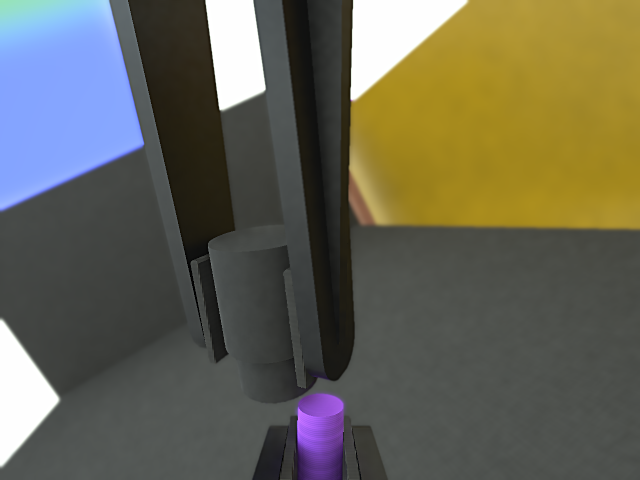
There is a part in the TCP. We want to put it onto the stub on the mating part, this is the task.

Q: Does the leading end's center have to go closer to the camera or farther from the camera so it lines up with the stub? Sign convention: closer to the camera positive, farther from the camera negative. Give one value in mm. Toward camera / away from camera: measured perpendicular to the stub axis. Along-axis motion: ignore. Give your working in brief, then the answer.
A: Leading end at (280, 378), stub at (320, 404)
Gap along the axis ≈ 2.1 mm
Pushed straight on, it lands at (280, 386)
Its miss has a component of 18.7 px farther from the camera
Scale that way ≈ 2.07 px/mm
Offset = 18.7 / 2.07 = 9.0 mm
Answer: 9.0
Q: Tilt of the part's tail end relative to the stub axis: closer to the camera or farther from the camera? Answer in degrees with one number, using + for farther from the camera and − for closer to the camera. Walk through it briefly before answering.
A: If it were straight, the part would be seen about 66° from end-on
It's seen about 56° from end-on
Its tail end leans 66 - 56 = 10° closer to the camera, so its leading end points farther from the camera
Answer: -10
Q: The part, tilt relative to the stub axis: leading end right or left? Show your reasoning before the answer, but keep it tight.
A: Leading end at (280, 378)
30 mm back along its center line: (264, 262)
If it were straight, that would be at (280, 256)
The difference has a component of 14.7 px left
At about 4.32 px/mm, that's 14.7 / 4.32 = 3.4 mm
Its tail end leans asin(3.4 / 30) = 7° that way, so its leading end points right
Answer: right
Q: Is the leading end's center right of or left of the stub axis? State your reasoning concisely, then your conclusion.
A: Leading end at (280, 378), stub at (320, 404)
Gap along the axis ≈ 2.1 mm
Pushed straight on, it lands at (280, 386)
Its miss has a component of 40.8 px left
Scale that way ≈ 4.27 px/mm
Offset = 40.8 / 4.27 = 9.6 mm
Answer: left
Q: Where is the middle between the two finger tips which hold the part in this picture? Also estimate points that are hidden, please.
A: (274, 357)
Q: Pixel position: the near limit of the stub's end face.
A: (322, 417)
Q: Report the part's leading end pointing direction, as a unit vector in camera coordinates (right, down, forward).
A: [0.09, 0.96, 0.25]
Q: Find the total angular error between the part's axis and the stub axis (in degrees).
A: 12°
